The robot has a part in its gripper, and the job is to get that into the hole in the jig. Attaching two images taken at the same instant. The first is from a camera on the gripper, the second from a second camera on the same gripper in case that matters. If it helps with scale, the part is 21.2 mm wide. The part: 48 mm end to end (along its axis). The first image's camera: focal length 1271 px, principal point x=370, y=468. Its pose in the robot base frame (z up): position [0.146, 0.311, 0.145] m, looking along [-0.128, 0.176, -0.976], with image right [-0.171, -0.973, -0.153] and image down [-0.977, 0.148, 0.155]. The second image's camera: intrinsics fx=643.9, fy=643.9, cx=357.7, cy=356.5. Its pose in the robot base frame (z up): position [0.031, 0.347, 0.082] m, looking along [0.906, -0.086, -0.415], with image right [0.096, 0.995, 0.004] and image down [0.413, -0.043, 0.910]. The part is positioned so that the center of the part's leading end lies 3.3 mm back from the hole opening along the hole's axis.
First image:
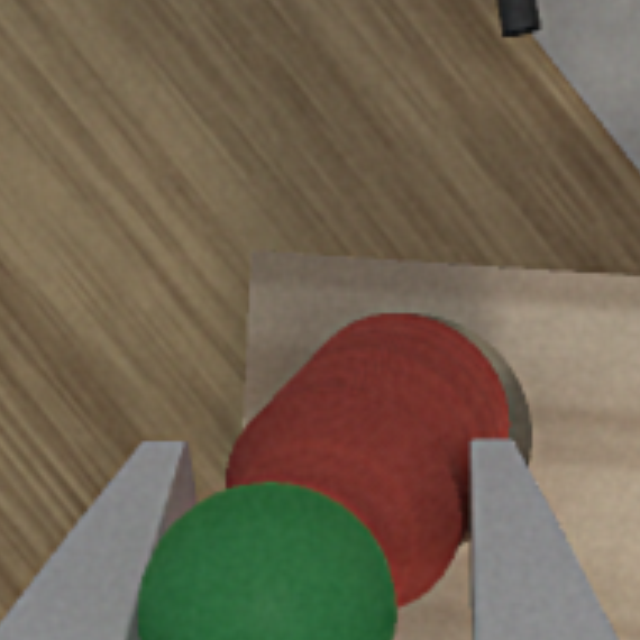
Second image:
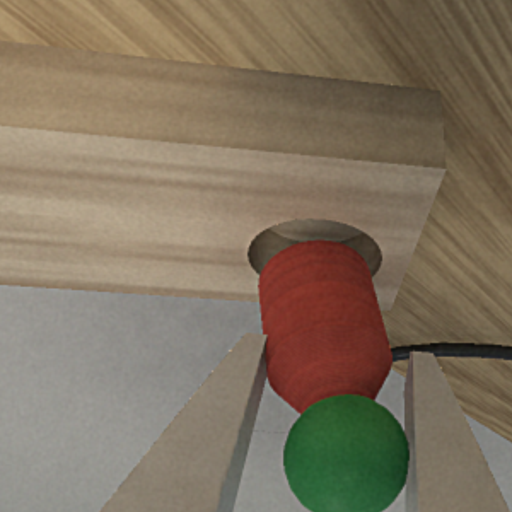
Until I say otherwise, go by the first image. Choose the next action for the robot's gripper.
Swing the part's tail end 8° to the right and 16° toward the top of the picture, pivoting on its leading end. Shift the part 3 mm toward the bottom of the picture. Then push it straight in.
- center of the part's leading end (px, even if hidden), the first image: x=406, y=412
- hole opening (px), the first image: x=409, y=436
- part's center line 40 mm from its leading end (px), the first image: x=261, y=621
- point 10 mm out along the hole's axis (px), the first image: x=396, y=449
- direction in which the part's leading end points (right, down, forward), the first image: [0.29, -0.42, 0.86]
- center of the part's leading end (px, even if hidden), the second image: x=314, y=282
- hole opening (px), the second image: x=315, y=259
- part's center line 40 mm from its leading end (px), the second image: x=348, y=465
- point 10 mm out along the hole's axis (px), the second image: x=314, y=306
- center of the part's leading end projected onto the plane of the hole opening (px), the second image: x=314, y=267
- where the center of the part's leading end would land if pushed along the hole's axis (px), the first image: x=410, y=408
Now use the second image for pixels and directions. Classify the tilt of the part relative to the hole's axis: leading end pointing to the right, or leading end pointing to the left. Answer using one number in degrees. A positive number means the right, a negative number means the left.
-8
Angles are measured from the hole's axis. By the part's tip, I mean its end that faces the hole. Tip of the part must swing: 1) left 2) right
2
